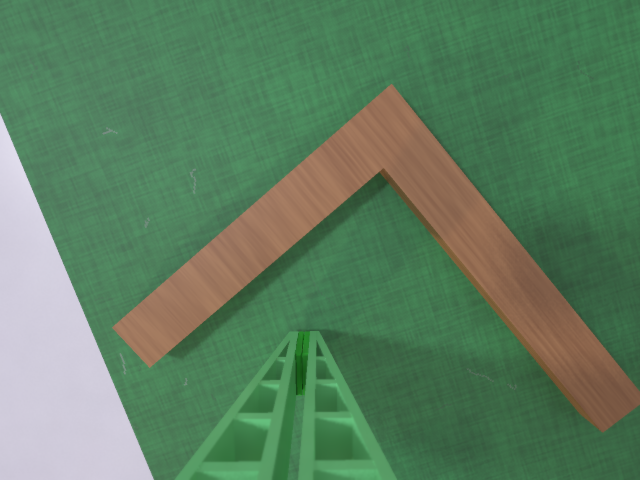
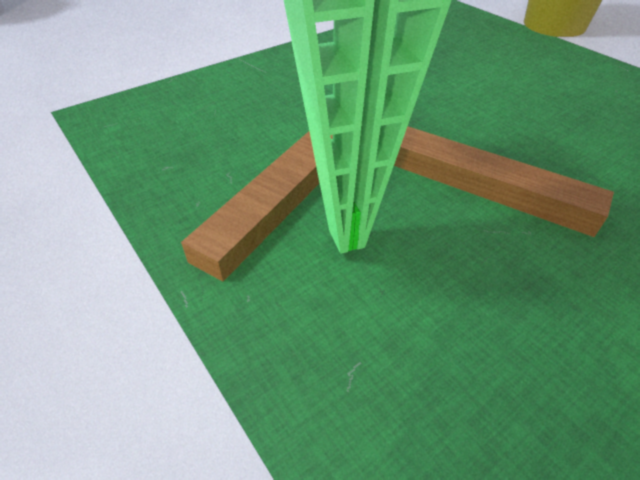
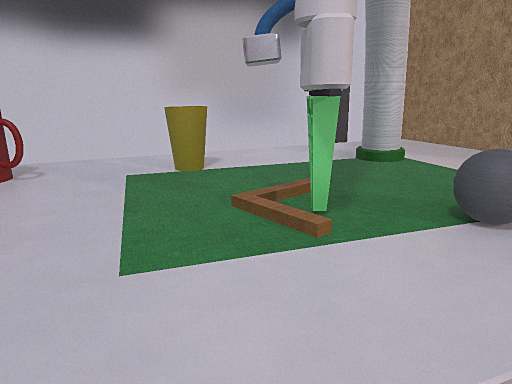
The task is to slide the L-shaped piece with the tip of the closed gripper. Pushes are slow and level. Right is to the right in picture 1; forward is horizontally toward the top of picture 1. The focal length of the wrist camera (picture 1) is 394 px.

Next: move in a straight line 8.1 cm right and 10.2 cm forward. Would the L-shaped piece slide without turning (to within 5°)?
Yes
